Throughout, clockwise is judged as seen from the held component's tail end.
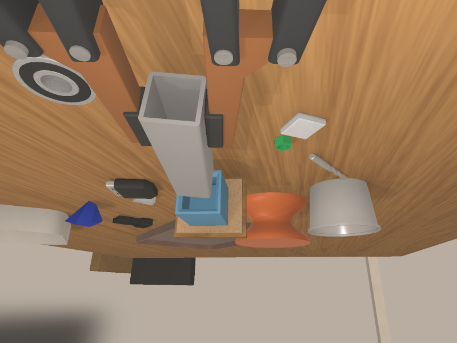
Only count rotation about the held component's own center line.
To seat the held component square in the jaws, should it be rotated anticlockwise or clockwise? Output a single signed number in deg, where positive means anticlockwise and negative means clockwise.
4

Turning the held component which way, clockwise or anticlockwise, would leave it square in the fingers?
Anticlockwise
